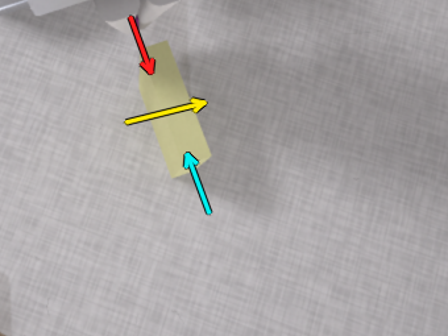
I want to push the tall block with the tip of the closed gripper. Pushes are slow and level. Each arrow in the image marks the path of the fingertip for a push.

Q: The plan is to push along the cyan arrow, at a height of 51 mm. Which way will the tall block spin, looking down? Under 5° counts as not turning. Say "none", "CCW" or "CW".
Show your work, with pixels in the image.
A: The push goes from (209, 212) to (187, 154).
In the image, it goes mostly up.
The center of mass is at (169, 117). Projected to the push's height, it's at (171, 112).
The push's line passes through the center of mass.
Pushing up, through the center of mass, slides it with almost no turn.
Answer: none
